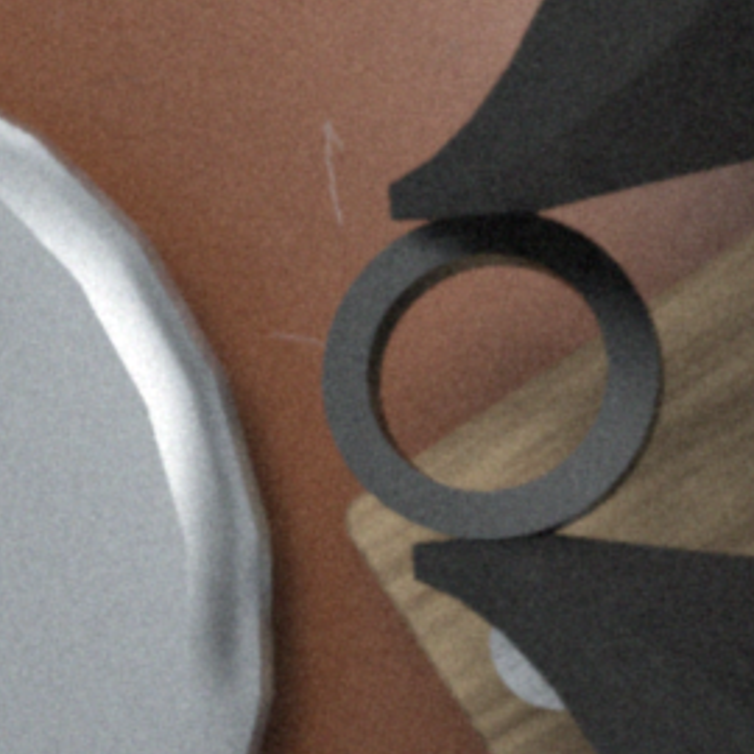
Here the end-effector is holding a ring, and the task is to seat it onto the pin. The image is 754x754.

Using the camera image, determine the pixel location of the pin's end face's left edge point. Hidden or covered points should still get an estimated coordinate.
(490, 641)

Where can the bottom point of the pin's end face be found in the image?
(554, 709)

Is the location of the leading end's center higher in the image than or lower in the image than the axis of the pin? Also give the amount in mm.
22.0 mm higher

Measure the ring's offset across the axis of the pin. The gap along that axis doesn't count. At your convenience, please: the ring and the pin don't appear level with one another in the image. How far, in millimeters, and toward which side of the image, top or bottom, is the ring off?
Toward the top, 22.0 mm

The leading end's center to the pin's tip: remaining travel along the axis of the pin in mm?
Unclear when looking along the axis: about 1 to 16 mm. A side view would help.

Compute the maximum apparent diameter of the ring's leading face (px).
330

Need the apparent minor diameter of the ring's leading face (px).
317

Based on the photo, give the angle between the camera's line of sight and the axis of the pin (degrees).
13

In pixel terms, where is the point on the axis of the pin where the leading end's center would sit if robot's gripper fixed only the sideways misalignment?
(526, 674)

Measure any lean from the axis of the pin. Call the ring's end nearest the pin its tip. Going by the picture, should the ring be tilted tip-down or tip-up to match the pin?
tip-up

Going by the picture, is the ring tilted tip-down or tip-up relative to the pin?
tip-down

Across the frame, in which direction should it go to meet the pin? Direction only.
right

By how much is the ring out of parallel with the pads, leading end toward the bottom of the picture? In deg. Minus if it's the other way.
10

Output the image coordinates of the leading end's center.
(494, 380)

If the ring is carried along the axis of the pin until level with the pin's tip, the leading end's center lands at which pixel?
(525, 377)

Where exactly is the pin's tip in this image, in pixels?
(554, 645)

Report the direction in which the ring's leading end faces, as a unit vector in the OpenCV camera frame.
[0.41, 0.16, 0.90]

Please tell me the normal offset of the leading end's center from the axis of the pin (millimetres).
22.1
